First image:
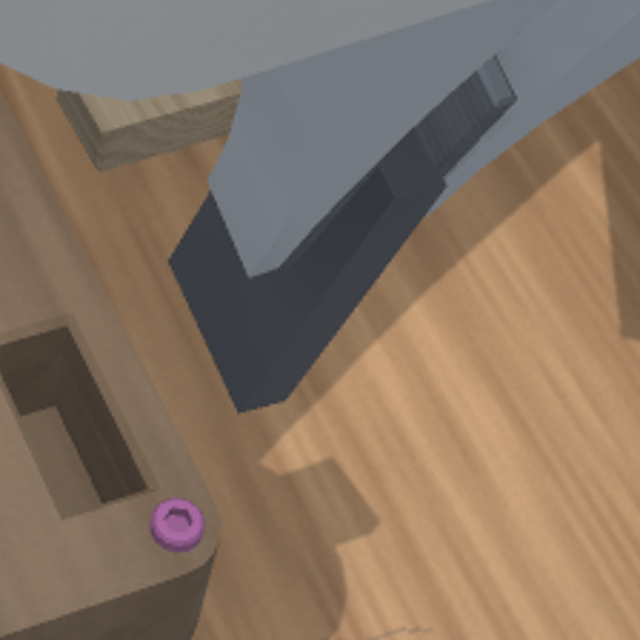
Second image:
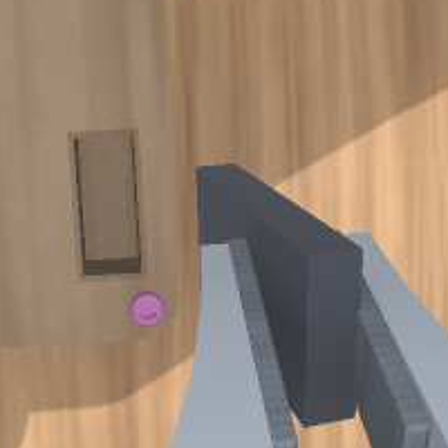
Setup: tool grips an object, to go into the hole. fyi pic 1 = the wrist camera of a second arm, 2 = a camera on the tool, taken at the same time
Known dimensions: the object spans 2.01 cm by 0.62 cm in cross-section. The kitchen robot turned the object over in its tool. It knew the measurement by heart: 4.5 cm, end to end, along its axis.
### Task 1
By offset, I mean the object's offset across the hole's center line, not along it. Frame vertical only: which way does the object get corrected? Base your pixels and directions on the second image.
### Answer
Toward the top

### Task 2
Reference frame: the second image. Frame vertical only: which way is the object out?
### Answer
Toward the bottom

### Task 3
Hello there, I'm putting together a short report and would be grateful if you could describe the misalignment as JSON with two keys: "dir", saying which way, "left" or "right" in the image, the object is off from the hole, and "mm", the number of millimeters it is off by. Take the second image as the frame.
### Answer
{"dir": "right", "mm": 17}

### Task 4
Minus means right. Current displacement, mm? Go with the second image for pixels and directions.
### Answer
-17 mm

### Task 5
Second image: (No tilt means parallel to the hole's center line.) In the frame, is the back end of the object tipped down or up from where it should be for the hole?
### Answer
down

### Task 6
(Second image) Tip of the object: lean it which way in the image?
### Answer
Right

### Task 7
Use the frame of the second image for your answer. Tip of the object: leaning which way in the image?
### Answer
Left

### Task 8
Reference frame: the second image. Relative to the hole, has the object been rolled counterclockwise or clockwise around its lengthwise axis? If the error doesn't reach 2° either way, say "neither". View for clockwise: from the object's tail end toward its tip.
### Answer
neither

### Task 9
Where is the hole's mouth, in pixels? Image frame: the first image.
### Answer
(67, 412)

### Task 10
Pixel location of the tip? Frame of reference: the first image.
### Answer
(225, 330)

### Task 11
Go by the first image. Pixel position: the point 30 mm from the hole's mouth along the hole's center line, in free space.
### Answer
(92, 253)

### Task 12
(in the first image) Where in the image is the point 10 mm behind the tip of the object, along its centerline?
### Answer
(255, 286)

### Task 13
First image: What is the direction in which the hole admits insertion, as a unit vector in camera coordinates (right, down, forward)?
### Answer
[-0.10, 0.71, 0.69]

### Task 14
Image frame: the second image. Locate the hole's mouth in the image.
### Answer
(107, 206)

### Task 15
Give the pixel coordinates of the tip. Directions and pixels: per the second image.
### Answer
(217, 227)

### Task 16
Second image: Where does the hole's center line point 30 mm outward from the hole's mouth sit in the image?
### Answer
(107, 227)

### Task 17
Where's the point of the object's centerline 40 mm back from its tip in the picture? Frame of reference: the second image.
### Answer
(315, 324)

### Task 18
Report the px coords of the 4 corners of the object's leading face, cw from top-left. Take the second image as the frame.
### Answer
(195, 166), (234, 163), (237, 284), (200, 289)

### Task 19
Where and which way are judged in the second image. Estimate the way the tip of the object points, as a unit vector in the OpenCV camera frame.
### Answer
[-0.20, -0.24, 0.95]

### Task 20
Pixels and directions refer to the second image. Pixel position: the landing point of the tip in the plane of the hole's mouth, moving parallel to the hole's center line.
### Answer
(207, 218)

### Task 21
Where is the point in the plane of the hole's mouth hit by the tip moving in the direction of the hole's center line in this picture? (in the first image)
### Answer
(210, 393)
